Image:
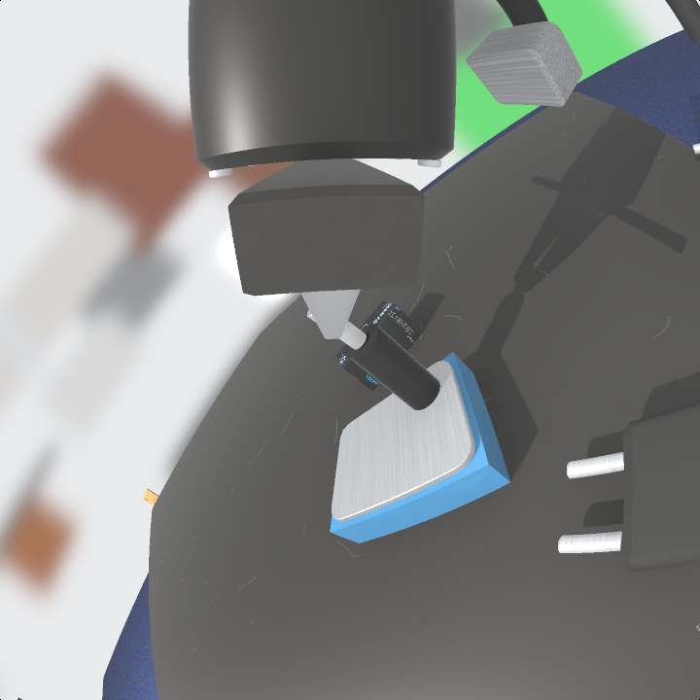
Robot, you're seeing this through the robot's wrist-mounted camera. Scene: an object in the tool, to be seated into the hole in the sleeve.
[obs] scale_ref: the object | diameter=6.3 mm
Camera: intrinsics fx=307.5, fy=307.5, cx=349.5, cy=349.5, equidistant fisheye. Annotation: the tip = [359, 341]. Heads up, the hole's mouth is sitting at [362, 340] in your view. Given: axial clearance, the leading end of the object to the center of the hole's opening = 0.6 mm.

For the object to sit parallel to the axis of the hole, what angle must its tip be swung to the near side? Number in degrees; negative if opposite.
8
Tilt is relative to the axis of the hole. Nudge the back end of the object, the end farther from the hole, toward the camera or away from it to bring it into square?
Away from it
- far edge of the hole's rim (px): [360, 338]
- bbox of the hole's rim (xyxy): [355, 332, 369, 348]
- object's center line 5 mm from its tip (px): [348, 333]
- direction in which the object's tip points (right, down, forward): [0.73, 0.51, 0.46]
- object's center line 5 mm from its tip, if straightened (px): [348, 332]
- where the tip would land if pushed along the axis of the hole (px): [360, 342]
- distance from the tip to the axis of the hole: 1 mm
